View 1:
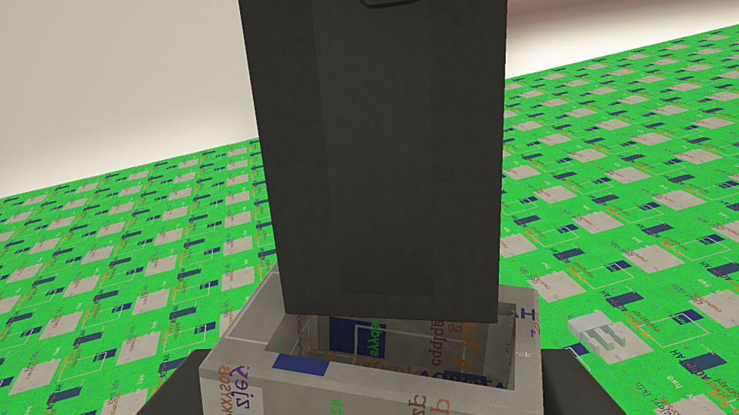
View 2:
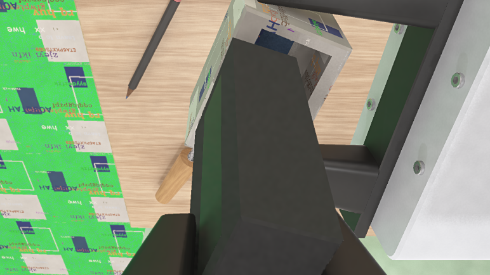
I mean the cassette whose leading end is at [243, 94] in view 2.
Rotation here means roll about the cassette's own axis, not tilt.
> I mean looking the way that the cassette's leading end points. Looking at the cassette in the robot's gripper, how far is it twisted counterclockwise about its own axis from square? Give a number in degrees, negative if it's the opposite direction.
-22.2
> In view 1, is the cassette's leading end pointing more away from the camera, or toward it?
away
